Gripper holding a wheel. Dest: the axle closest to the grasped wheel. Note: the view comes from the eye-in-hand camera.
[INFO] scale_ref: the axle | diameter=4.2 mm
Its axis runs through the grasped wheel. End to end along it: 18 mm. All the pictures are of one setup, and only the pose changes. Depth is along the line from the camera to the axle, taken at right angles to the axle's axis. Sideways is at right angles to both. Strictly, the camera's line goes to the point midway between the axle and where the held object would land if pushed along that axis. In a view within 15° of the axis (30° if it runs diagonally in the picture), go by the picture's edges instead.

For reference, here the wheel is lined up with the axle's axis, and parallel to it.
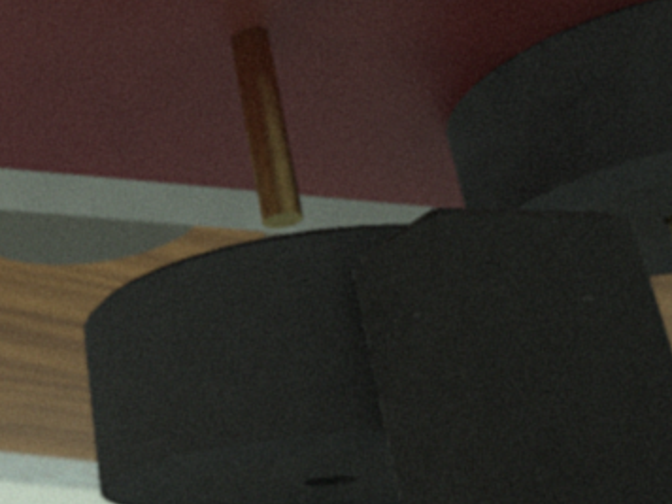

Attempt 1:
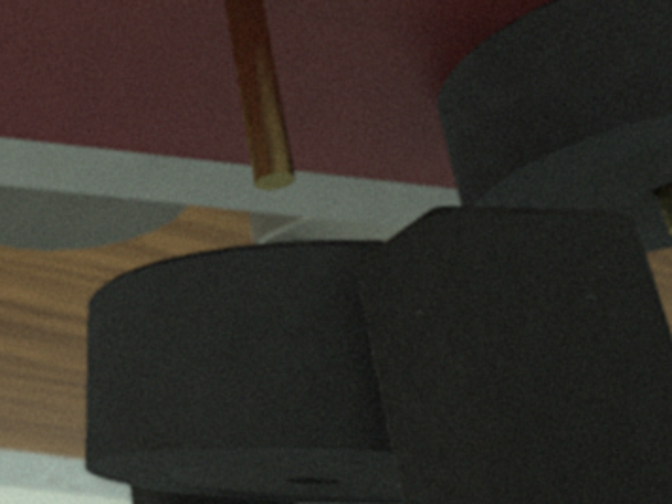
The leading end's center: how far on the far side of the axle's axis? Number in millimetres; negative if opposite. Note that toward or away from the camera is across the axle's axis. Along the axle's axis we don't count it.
2
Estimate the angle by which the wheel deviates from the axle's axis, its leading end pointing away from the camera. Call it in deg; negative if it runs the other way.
-3
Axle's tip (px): (274, 181)
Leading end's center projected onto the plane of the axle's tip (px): (285, 186)

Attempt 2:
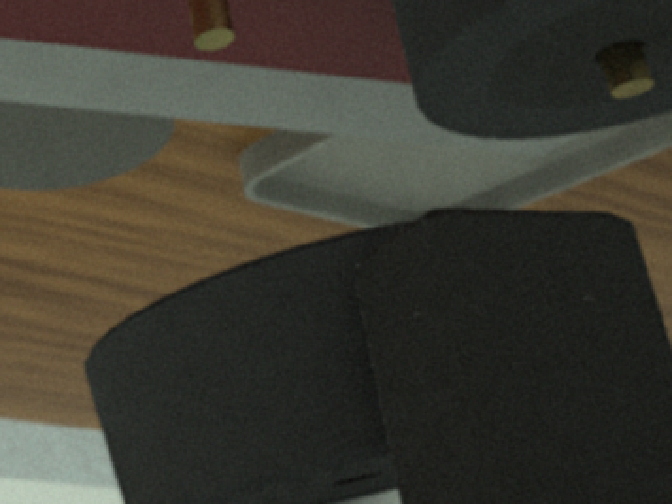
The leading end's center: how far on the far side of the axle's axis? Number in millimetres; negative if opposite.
8
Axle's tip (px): (214, 39)
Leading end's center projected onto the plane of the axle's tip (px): (247, 67)

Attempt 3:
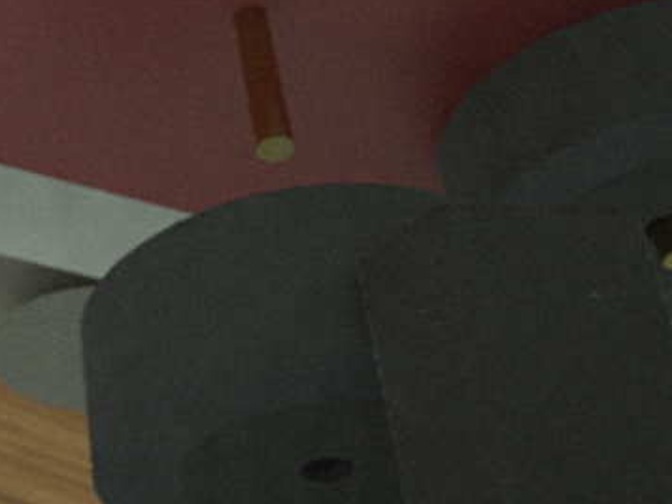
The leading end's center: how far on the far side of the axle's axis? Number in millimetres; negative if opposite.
3
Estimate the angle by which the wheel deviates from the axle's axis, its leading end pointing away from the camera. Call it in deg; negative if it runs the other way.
-1
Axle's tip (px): (275, 149)
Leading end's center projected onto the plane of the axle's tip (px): (265, 166)

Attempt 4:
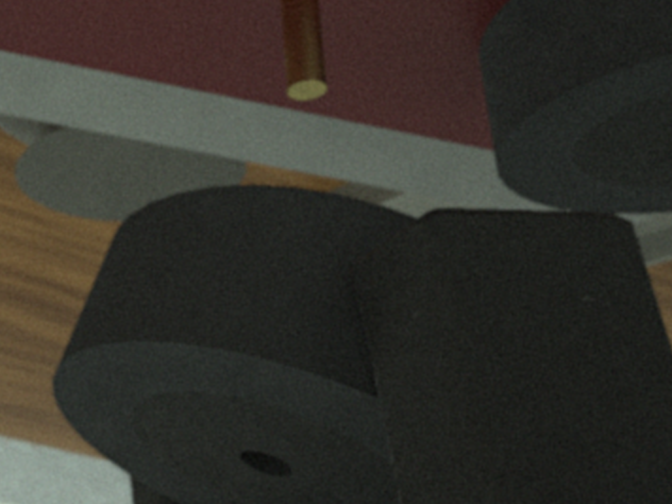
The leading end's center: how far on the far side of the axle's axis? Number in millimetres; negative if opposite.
-2
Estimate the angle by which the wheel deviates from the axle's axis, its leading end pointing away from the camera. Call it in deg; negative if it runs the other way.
11
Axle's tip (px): (307, 90)
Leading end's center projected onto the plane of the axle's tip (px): (298, 84)

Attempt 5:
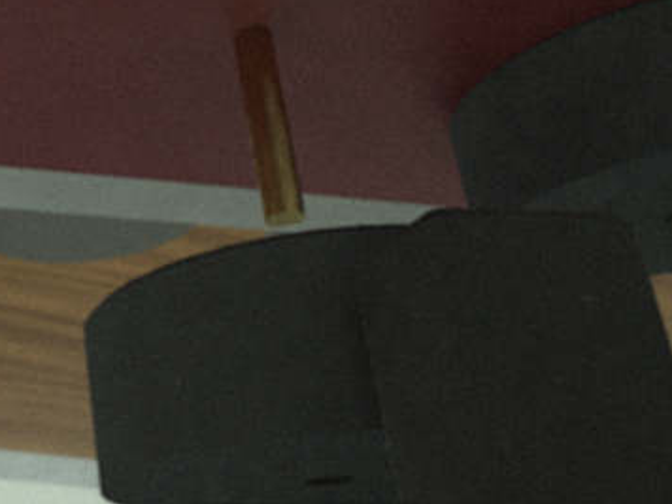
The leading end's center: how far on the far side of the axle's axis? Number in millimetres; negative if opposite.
0
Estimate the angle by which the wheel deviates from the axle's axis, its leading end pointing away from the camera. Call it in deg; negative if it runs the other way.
0
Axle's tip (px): (285, 219)
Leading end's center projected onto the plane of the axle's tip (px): (282, 220)

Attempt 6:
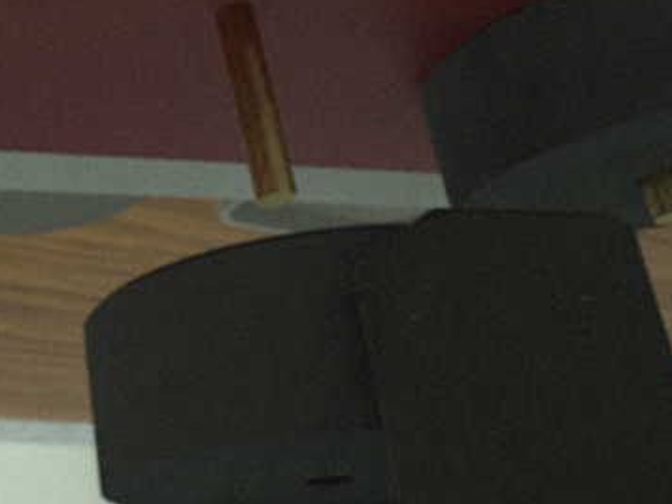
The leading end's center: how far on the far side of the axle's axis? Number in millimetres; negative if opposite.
2
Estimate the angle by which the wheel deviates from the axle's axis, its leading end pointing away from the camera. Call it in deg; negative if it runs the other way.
3
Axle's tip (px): (277, 199)
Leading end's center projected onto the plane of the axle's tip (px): (275, 205)

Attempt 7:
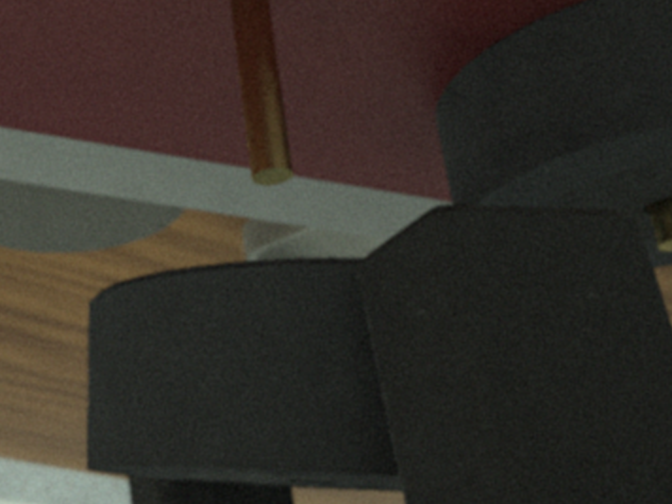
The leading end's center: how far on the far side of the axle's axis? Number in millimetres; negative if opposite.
1
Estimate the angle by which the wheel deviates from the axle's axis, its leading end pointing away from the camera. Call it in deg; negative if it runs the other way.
-9
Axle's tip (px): (272, 176)
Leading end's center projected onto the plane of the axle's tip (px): (291, 178)
